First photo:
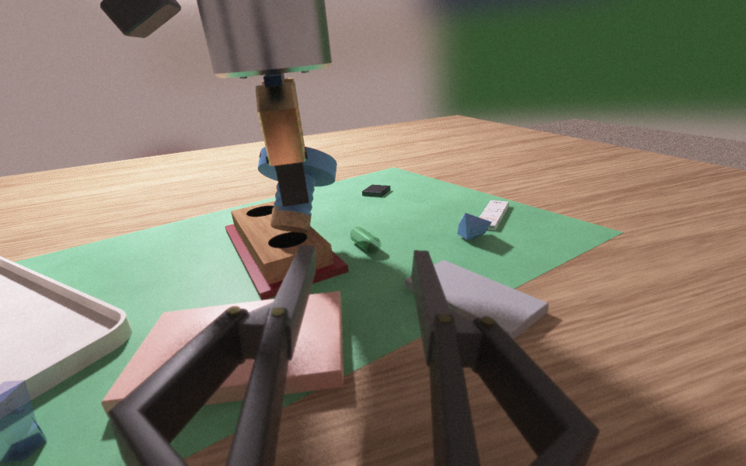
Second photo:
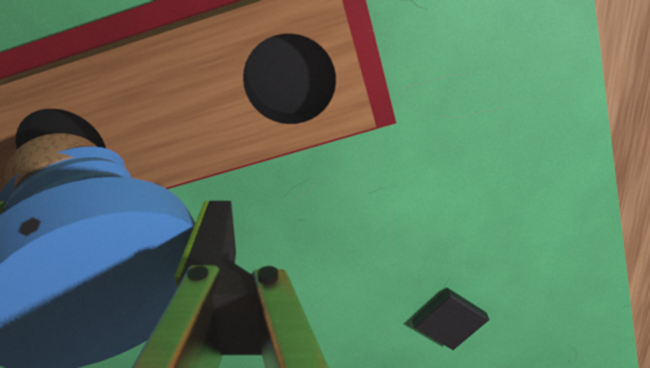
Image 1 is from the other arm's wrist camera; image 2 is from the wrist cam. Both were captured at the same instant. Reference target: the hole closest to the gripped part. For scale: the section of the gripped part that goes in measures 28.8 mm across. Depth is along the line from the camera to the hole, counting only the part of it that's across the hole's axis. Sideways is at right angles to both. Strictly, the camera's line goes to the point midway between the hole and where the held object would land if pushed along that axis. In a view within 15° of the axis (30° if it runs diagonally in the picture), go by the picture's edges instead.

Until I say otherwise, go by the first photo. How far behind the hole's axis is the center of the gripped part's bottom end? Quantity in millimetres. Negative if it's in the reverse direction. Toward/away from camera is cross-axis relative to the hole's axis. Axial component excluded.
0.6

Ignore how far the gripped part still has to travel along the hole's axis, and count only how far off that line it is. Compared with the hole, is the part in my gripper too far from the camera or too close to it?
It's too far from the camera.

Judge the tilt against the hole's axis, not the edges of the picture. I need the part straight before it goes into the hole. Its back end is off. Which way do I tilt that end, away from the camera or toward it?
Toward the camera.

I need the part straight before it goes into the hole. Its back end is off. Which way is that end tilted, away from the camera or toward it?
Away from the camera.

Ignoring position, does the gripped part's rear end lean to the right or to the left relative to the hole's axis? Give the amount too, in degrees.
right, 18°

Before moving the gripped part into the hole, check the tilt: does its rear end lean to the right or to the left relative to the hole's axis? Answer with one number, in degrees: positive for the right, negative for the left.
18

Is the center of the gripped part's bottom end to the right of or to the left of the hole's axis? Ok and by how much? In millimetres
right, 3.0 mm

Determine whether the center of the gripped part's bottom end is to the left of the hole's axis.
no

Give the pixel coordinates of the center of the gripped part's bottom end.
(289, 228)

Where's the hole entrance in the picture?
(287, 239)

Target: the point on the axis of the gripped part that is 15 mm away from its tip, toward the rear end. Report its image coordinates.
(292, 209)

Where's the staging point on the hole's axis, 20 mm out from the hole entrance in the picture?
(283, 214)

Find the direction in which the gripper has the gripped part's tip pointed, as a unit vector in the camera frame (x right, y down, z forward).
[-0.09, 0.98, -0.17]

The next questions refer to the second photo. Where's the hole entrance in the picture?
(62, 150)

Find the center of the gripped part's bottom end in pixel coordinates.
(56, 168)

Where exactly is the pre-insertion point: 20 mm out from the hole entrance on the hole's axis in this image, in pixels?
(33, 178)

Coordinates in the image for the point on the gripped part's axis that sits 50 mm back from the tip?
(98, 284)

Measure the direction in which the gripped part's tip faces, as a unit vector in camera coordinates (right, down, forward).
[-0.53, -0.62, 0.58]

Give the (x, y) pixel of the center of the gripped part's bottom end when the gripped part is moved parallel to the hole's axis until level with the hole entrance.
(66, 158)

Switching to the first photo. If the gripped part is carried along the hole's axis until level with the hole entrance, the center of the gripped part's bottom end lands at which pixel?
(291, 238)
